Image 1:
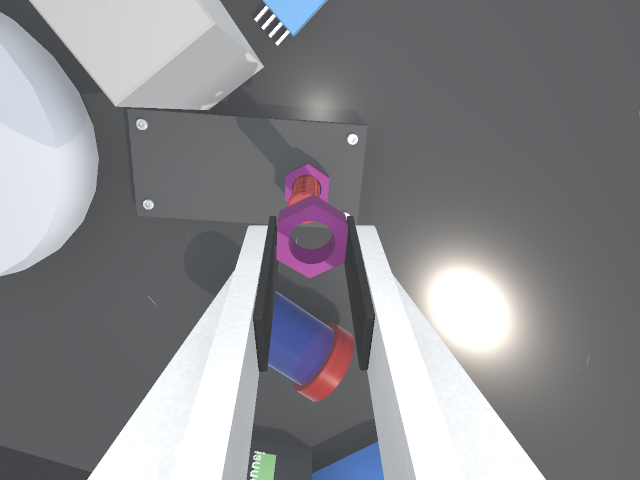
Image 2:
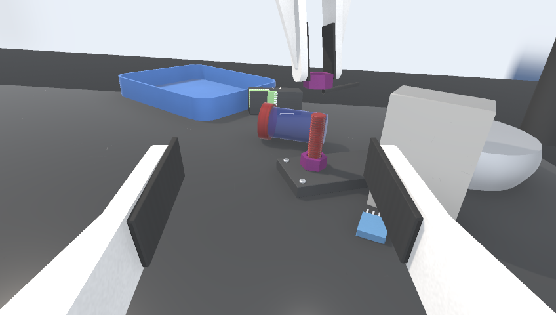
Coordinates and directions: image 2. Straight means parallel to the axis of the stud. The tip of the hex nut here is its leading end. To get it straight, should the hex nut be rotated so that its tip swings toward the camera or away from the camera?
Away from the camera
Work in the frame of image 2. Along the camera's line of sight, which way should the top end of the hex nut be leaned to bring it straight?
Toward the camera
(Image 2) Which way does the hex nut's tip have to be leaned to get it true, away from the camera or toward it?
Away
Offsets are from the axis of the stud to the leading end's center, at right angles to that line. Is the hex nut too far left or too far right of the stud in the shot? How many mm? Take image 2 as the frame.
Left, 2.6 mm
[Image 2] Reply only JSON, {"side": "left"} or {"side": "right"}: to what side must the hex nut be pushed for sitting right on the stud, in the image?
{"side": "right"}
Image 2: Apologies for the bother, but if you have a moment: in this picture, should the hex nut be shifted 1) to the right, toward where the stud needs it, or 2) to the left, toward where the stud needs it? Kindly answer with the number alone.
1
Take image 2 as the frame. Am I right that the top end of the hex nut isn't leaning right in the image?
Yes
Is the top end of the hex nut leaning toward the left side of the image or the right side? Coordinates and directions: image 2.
Left side
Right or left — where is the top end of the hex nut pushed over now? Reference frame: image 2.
It is pushed over to the left.
